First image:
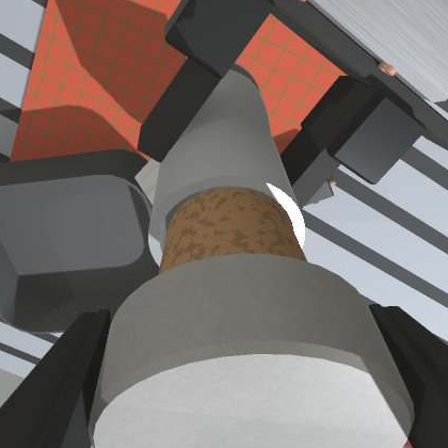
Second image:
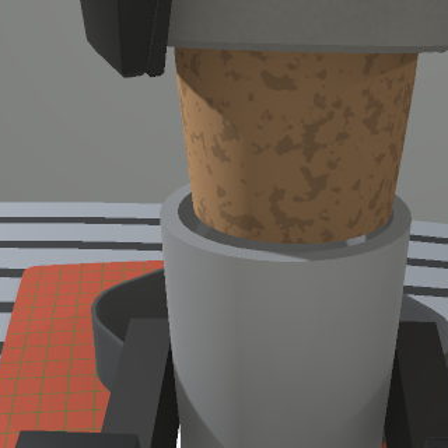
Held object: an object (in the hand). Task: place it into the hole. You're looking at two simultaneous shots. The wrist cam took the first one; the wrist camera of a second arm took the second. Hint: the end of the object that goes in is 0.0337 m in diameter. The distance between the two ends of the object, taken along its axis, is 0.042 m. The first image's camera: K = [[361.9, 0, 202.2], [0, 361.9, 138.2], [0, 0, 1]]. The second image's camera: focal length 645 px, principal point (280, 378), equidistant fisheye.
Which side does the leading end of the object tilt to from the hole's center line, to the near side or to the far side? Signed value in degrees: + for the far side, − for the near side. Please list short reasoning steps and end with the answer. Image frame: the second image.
Leading end at (292, 202)
20 mm back along its center line: (295, 75)
If it were straight, that would be at (295, 75)
The difference has a component of 0.0 px to the near side
At about 1.18 px/mm, that's 0.0 / 1.18 = 0.0 mm
Its rear end leans asin(0.0 / 20) = 0° that way
Final answer: 0
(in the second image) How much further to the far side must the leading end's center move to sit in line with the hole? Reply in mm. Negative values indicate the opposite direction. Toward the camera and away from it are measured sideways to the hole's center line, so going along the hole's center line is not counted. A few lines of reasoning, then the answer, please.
The second image: leading end at (292, 202), hole at (285, 206)
The first image: leading end at (228, 237), hole at (226, 240)
Let g be the gap along the axis, d the offset away from the second image's camera, and s the offset to the right in the second image
s ≈ 1.1 mm
In the second image it looks 0.5 mm out along the axis: 0.93 g + 0.37 d = 0.5
In the first image it looks 0.7 mm across the axis (right is positive): -0.67 d - 0.74 s = 0.7
Solving: g = 1.4 mm, d = -2.3 mm
Final answer: +2.3
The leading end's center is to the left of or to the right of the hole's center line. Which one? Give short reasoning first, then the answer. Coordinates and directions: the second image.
Leading end at (292, 202), hole at (285, 206)
Gap along the axis ≈ 1.4 mm
Pushed straight in, it lands at (292, 211)
Its miss has a component of 6.8 px right
Scale that way ≈ 6.38 px/mm
Offset = 6.8 / 6.38 = 1.1 mm
Final answer: right
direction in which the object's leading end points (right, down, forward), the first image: [-0.01, -0.48, 0.88]
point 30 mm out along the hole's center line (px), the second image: (289, 16)
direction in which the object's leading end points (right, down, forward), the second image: [-0.01, 0.80, 0.60]
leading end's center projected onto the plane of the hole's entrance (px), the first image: (228, 233)
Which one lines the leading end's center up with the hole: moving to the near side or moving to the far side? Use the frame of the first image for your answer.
far side
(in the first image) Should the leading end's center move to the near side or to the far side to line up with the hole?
far side
